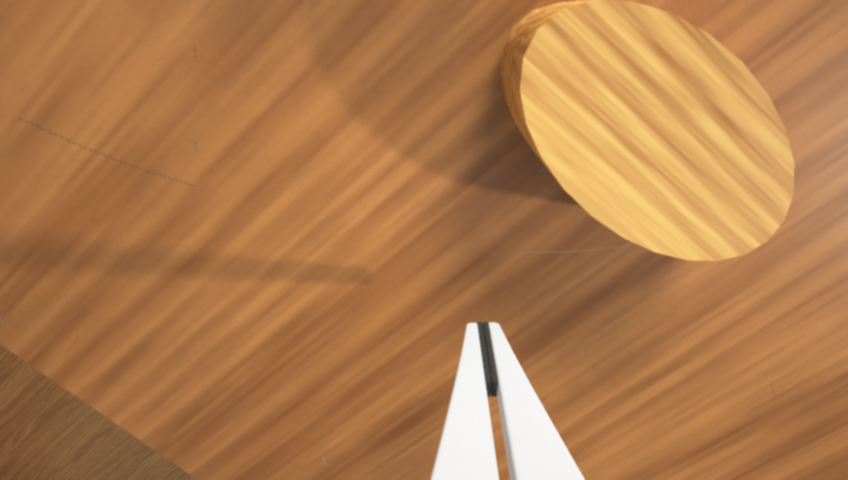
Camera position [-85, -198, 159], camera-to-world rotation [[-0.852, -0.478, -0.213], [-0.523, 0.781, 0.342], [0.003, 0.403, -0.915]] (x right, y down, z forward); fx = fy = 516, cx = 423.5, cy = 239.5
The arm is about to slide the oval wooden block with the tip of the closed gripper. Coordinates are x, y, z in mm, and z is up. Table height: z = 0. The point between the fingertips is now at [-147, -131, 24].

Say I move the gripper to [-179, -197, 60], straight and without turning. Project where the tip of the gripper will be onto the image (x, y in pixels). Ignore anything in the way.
[791, 267]

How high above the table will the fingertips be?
60 mm

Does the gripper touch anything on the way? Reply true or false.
false

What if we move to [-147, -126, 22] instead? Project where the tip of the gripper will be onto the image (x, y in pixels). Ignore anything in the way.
[471, 338]

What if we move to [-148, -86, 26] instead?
[408, 430]
